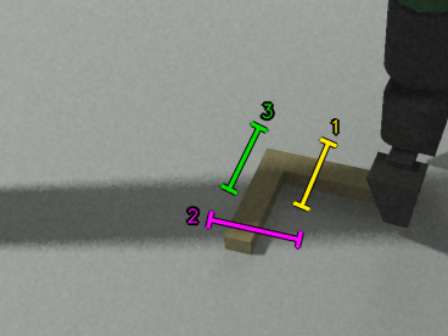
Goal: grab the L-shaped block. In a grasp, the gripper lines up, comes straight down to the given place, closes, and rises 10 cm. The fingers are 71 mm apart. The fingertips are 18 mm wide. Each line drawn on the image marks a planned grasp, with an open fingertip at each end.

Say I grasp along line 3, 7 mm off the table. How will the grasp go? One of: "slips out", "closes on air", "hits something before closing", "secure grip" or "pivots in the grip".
closes on air
